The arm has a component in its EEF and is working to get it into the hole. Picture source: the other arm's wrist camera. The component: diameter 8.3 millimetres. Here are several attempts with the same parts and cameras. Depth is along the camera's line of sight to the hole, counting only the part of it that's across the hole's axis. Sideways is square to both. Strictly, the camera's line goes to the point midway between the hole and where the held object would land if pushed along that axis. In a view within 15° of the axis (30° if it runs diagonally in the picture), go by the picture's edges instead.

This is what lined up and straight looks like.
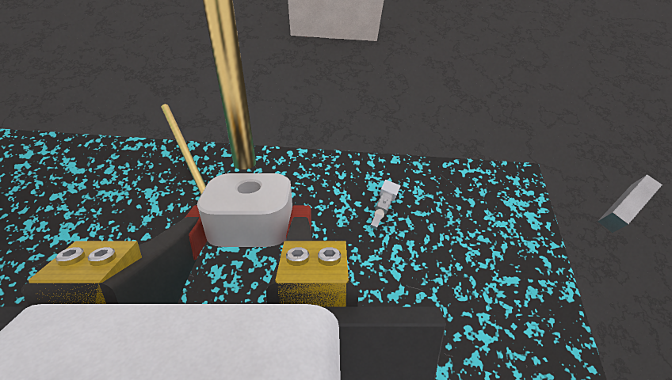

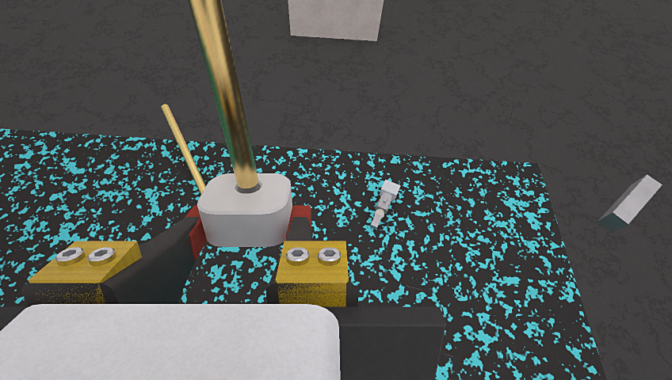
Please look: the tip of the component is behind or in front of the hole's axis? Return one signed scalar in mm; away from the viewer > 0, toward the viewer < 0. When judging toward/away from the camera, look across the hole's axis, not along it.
-0.1

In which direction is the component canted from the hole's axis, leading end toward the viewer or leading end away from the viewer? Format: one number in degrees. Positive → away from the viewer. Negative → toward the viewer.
7.4
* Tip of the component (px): x=247, y=181
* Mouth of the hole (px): x=248, y=186
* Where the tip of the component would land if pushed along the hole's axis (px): x=248, y=186
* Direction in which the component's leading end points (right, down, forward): [0.01, 0.74, 0.67]

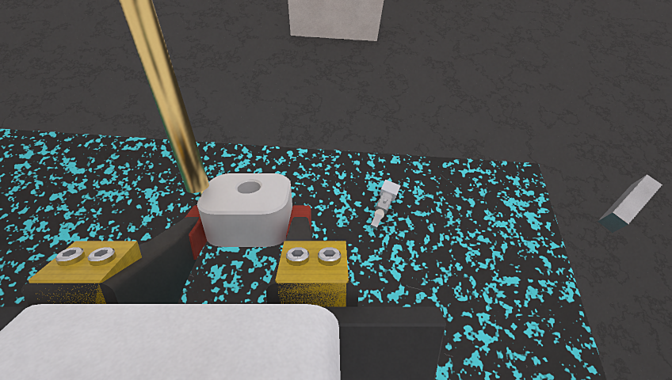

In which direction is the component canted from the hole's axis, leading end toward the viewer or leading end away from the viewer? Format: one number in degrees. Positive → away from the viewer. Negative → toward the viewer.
-3.2
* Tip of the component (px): x=197, y=187
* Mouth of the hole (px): x=248, y=186
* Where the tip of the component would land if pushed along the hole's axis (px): x=199, y=194
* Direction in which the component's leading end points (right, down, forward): [0.07, 0.84, 0.53]

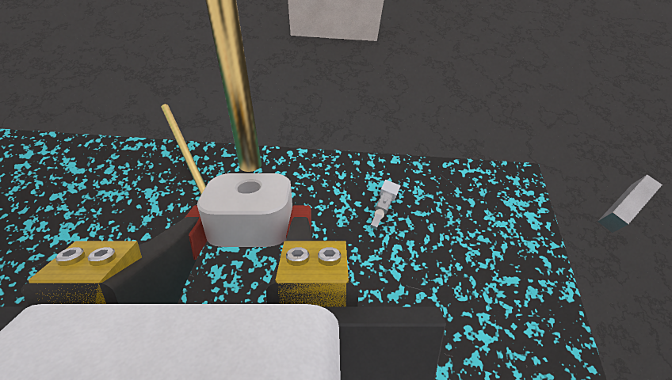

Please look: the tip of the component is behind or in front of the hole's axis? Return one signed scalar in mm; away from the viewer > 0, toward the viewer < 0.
0.3

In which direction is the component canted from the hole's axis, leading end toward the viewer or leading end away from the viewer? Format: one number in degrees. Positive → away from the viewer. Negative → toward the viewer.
3.7
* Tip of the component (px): x=250, y=165
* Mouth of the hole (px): x=248, y=186
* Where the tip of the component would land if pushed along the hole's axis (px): x=253, y=184
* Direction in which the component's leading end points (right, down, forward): [0.00, 0.79, 0.62]

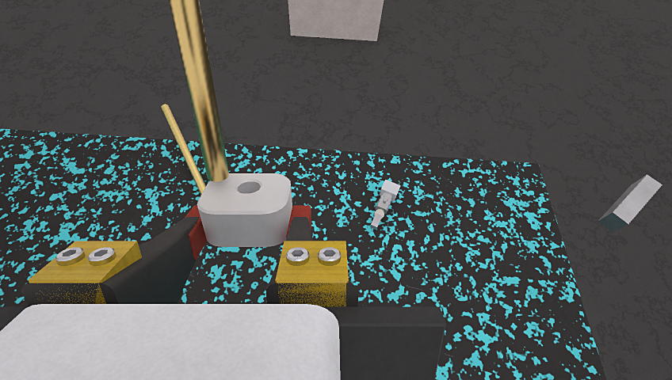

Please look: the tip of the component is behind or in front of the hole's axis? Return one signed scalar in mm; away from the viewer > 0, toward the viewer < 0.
6.6

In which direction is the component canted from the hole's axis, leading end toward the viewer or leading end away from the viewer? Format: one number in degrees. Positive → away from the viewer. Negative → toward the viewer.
1.0
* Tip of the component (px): x=218, y=175
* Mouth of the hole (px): x=248, y=186
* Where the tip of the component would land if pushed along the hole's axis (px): x=219, y=182
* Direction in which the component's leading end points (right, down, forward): [-0.03, 0.82, 0.57]

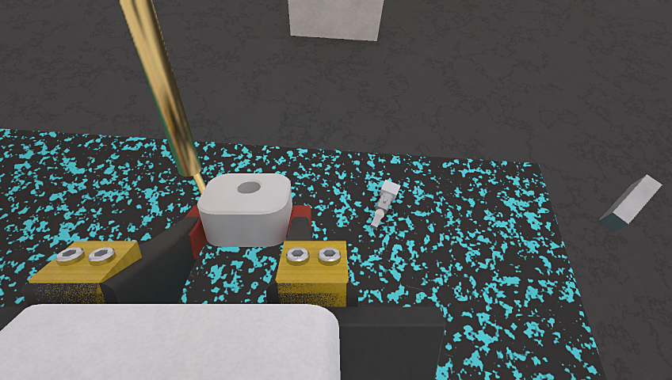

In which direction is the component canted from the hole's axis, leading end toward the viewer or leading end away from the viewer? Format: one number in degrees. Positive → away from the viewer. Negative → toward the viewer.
4.2
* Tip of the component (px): x=190, y=170
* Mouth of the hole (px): x=248, y=186
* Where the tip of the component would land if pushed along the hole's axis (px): x=194, y=186
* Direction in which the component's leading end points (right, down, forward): [0.00, 0.78, 0.63]

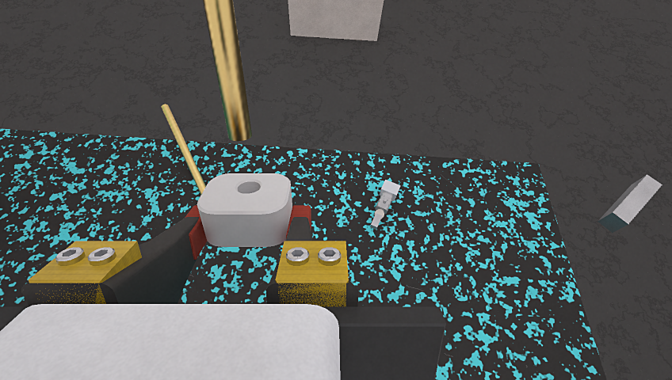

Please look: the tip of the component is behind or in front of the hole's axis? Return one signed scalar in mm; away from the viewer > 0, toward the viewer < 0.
-0.1

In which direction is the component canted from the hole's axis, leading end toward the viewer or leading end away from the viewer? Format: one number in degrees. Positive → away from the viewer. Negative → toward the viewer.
0.1
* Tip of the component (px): x=240, y=136
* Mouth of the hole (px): x=248, y=186
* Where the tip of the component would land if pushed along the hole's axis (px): x=248, y=186
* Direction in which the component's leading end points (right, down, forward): [0.00, 0.83, 0.56]
